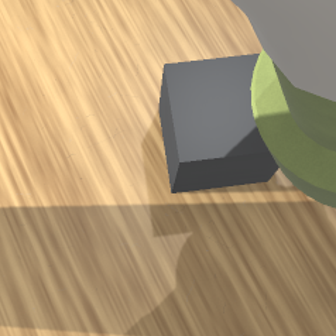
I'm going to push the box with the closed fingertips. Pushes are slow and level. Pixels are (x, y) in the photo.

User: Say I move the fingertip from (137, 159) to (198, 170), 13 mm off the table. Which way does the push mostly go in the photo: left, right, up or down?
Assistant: right

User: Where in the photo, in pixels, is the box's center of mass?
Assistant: (219, 126)

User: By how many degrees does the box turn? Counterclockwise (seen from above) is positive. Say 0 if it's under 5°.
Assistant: 17
